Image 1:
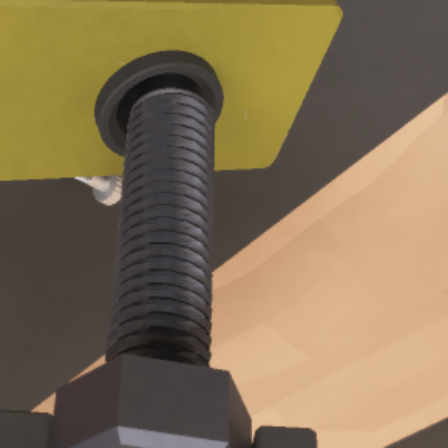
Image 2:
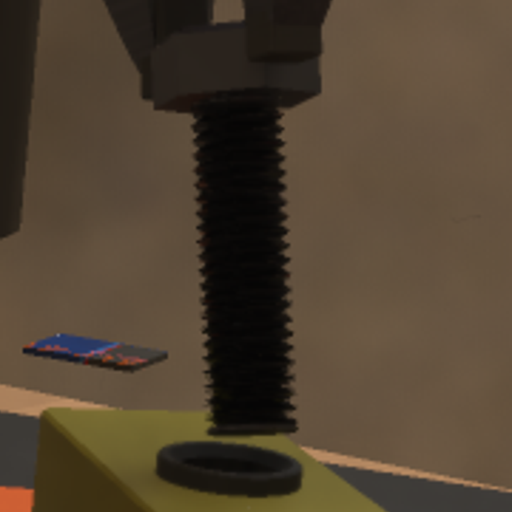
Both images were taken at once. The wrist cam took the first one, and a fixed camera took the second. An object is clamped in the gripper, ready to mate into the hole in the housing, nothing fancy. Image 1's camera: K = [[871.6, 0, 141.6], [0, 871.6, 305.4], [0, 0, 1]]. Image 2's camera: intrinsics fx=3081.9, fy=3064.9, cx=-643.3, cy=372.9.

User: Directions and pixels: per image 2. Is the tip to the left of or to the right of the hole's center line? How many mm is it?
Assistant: 3.2 mm right
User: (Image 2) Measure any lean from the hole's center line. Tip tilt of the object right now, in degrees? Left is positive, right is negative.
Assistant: -8°
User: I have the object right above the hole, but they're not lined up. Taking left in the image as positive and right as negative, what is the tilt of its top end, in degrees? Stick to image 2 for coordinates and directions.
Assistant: 8°
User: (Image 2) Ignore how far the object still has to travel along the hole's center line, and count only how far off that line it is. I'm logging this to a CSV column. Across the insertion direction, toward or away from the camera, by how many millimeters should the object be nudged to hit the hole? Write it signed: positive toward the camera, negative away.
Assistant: 1.5
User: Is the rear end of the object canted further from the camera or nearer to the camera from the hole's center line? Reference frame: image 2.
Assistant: Further
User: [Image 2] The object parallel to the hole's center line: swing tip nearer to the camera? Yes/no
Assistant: No
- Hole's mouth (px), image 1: [162, 115]
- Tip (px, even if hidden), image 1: [171, 118]
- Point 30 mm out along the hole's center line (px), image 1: [211, 239]
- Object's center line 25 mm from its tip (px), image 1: [165, 224]
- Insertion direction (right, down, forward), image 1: [-0.26, -0.81, 0.52]
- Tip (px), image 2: [252, 433]
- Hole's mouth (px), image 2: [230, 458]
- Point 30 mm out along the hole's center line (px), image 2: [248, 289]
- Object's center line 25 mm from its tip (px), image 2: [245, 290]
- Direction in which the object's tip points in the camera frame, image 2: [0.02, 1.00, -0.09]
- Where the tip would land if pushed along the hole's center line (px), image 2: [249, 458]
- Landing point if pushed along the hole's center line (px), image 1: [165, 101]
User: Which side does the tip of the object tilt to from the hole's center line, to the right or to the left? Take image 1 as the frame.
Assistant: Right
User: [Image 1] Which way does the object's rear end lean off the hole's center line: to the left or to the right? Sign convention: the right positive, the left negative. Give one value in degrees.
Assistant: -17
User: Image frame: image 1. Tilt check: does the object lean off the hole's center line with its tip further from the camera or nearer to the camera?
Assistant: Further
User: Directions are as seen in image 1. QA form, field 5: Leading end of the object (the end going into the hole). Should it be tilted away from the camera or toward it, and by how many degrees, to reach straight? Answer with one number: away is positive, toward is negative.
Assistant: -7°
